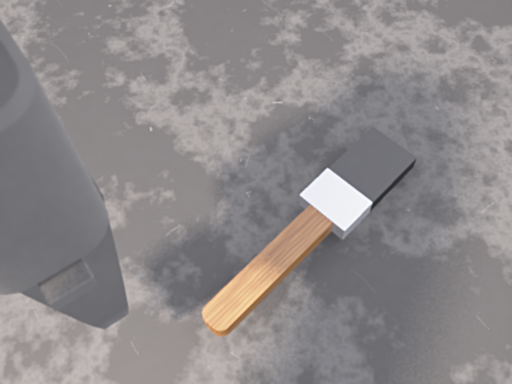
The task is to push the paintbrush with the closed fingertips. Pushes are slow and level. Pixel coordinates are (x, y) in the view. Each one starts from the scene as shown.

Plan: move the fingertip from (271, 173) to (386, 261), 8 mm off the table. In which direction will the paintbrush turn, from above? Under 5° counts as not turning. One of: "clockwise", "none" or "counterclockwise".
clockwise

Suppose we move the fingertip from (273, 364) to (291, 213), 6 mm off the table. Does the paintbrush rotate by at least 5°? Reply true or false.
true

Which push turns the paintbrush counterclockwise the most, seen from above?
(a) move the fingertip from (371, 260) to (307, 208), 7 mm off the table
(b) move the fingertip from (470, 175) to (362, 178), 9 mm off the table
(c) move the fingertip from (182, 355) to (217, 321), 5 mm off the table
(b)

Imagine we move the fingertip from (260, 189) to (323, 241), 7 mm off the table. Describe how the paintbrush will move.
It slides, and turns counterclockwise by about 20° (seen from above).

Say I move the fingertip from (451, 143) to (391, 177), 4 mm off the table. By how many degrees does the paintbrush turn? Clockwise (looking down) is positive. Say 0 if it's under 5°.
0

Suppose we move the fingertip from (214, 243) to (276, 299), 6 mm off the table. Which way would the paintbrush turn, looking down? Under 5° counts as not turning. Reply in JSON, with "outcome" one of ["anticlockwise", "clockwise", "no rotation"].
{"outcome": "anticlockwise"}

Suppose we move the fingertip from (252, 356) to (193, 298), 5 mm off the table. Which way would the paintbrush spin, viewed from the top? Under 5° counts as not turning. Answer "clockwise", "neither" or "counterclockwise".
clockwise

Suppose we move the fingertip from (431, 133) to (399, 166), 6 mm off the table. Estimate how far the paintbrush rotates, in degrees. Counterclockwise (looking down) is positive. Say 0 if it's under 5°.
0

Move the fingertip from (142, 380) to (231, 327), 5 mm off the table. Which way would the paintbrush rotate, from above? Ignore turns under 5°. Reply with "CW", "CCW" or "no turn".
no turn

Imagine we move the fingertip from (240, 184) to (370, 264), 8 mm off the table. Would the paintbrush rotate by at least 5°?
Yes.

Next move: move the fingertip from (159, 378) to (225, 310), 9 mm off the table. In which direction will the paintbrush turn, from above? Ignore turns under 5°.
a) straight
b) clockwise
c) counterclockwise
a
